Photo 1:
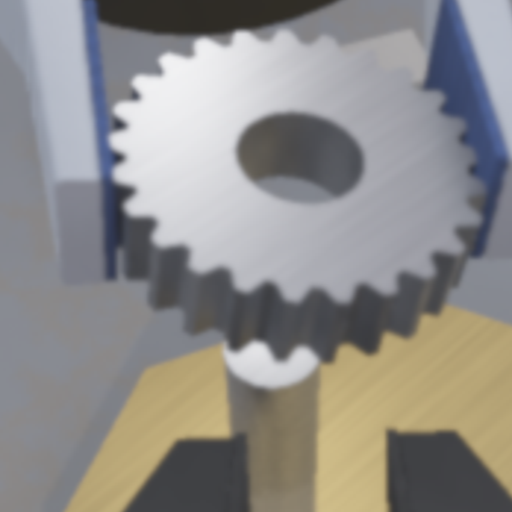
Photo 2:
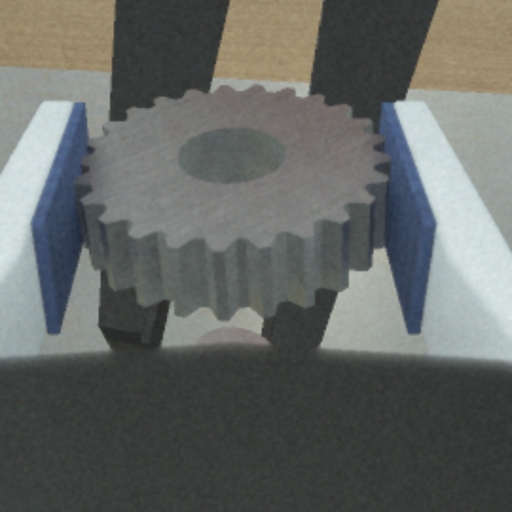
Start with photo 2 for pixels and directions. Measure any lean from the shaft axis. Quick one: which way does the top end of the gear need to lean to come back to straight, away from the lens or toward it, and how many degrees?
Away from the lens, 3°

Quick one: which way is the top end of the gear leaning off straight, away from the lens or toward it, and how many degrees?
Toward the lens, 3°

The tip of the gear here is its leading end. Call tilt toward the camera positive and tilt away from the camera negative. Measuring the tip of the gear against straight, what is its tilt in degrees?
-3°

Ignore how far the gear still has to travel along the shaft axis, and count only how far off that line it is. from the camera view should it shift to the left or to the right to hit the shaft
to the right

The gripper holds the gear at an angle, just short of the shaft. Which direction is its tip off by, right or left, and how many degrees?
Right, 8 degrees

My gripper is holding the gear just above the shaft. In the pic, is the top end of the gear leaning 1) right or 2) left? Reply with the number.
2

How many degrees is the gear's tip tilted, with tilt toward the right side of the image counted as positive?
8°
